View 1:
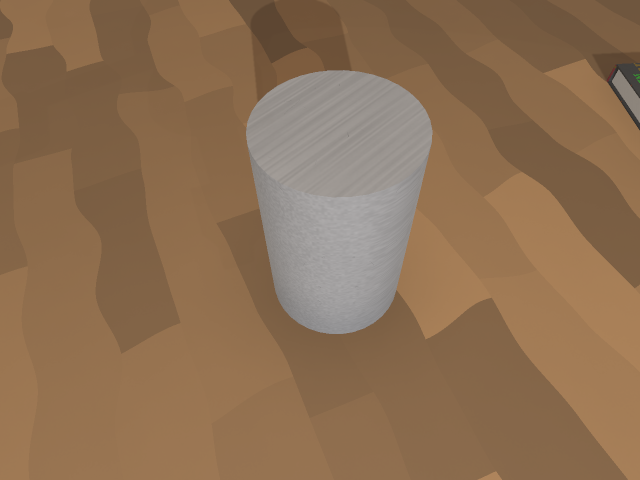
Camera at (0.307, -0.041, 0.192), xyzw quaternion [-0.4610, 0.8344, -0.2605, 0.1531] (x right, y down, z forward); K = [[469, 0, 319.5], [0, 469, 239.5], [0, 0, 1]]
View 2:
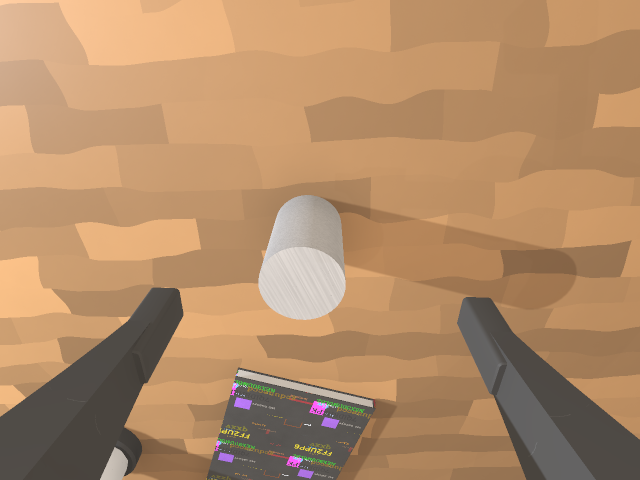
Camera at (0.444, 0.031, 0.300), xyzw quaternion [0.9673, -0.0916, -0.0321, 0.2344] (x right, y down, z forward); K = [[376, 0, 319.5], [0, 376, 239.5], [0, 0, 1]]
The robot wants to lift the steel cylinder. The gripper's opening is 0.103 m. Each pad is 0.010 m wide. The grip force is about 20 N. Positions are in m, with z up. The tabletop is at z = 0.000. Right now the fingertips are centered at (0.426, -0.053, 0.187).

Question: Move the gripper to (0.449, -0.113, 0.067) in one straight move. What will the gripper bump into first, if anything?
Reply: The steel cylinder

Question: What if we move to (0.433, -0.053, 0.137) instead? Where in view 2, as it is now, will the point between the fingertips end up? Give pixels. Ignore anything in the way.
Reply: (336, 240)

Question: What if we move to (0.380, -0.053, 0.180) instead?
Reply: (208, 312)
